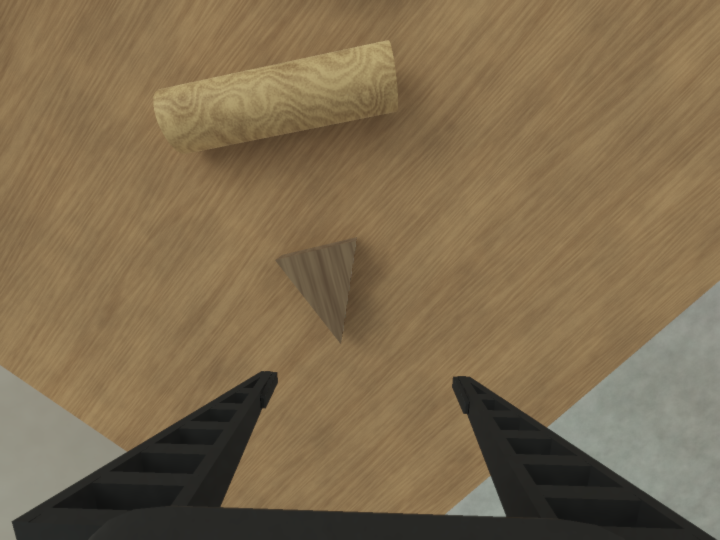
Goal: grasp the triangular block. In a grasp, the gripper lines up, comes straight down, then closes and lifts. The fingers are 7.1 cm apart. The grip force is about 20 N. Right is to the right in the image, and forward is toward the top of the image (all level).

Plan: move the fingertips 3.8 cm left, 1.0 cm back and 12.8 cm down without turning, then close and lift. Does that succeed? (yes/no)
yes
